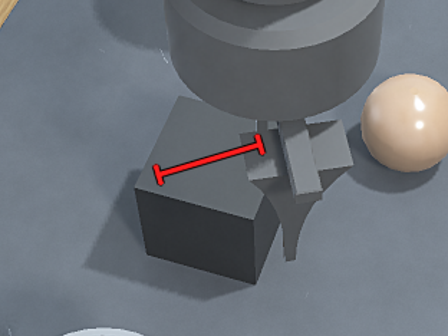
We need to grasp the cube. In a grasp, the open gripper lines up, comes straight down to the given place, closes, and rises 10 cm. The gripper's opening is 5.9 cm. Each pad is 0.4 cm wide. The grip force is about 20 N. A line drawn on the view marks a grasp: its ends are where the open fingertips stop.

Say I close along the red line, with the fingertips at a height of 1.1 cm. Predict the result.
It slips out as the fingers close.
